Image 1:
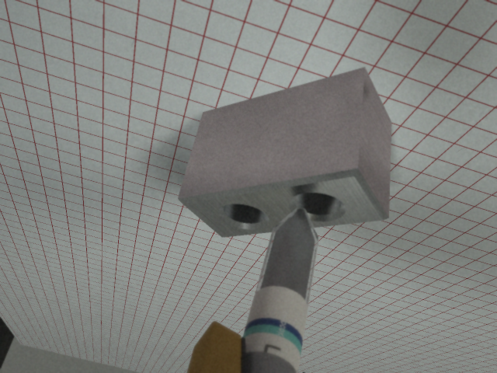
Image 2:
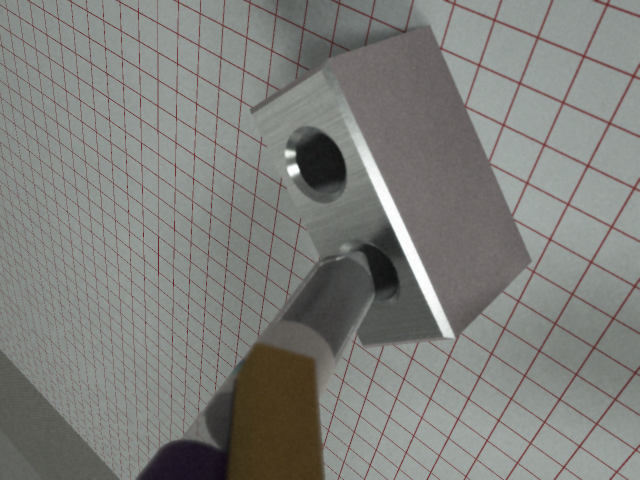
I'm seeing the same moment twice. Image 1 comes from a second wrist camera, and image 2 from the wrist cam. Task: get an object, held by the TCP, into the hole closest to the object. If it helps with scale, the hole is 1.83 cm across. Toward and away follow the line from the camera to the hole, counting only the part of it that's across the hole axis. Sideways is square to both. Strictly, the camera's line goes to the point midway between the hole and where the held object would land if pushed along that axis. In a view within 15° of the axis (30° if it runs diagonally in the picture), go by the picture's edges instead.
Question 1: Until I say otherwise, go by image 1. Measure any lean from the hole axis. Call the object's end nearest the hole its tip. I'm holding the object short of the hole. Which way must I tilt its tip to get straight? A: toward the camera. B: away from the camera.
A
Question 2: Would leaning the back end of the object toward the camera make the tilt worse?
Yes
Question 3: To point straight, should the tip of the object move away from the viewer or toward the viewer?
toward
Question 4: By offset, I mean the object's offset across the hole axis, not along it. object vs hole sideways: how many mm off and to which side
6.1 mm, left
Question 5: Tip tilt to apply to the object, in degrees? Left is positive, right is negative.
+3°
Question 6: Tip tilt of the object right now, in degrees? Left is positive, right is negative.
-3°
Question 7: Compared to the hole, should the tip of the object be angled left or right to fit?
Left.
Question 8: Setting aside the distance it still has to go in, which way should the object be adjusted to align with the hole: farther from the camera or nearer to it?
Nearer
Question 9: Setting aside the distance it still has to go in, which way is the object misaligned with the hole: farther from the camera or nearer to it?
Farther
